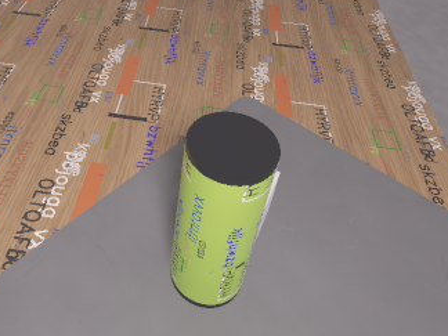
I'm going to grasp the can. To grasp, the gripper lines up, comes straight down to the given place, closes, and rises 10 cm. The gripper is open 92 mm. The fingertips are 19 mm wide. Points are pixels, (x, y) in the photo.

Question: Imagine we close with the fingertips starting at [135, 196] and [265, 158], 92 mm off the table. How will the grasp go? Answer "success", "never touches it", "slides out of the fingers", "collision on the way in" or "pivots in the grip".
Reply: success
